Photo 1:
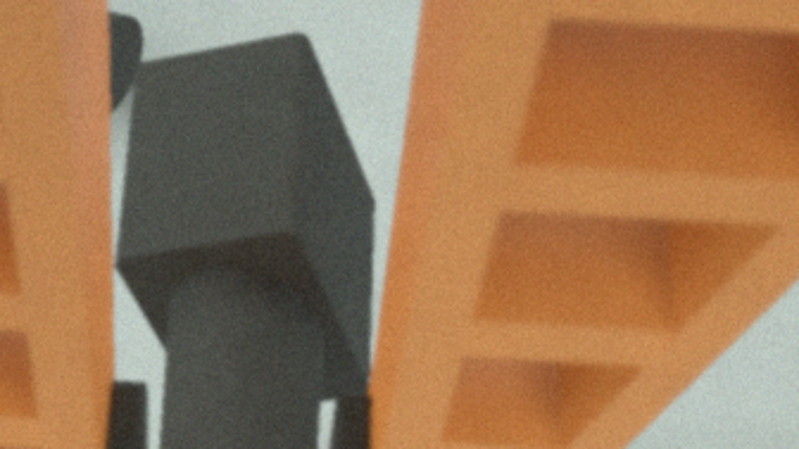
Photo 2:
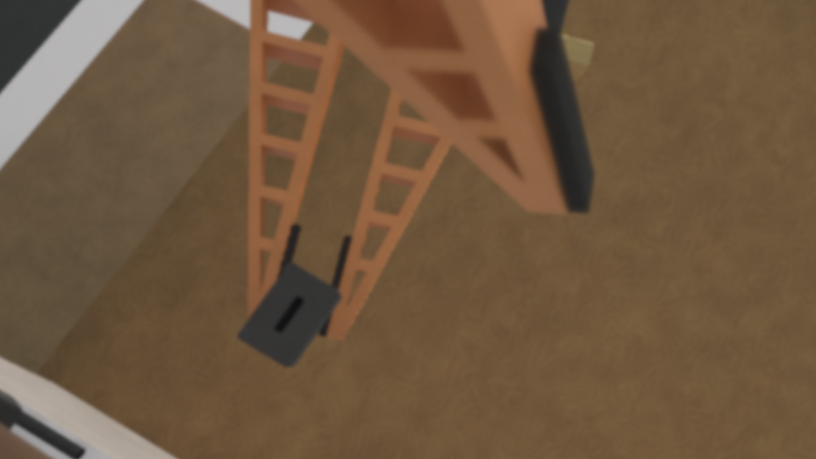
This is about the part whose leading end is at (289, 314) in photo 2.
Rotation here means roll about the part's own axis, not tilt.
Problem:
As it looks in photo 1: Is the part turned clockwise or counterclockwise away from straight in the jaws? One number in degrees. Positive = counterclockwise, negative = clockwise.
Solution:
+20
